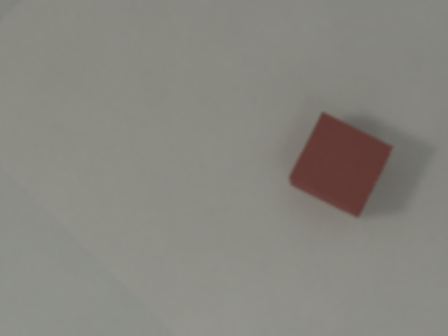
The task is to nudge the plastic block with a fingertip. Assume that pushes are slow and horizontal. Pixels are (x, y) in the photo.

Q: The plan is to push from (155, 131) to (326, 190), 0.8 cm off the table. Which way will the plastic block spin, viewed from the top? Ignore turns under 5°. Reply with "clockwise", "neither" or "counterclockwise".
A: counterclockwise

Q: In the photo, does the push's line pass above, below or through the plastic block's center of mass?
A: Below it

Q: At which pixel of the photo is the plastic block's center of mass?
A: (340, 166)

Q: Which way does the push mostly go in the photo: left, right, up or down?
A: right
